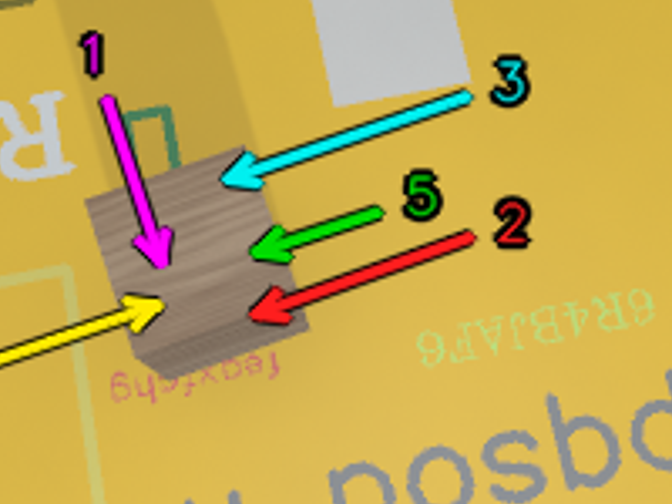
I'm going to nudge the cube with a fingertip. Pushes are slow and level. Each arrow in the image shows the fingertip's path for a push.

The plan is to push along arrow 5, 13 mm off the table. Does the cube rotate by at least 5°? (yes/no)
no
